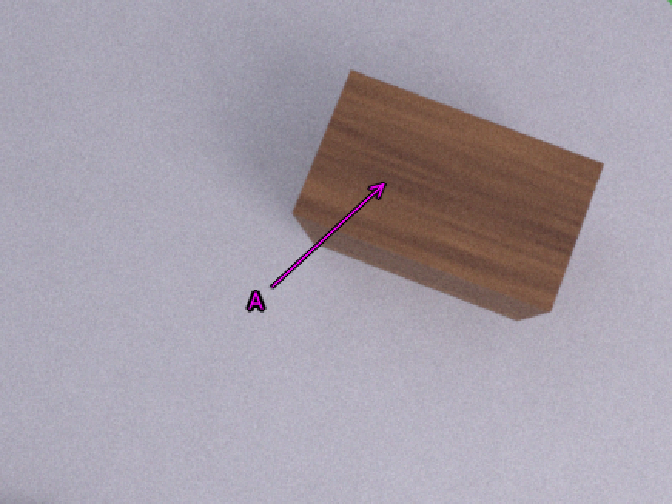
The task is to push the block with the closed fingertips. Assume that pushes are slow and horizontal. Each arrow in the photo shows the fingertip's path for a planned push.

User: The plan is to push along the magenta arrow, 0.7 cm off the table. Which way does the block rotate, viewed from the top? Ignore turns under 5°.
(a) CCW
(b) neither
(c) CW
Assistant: c
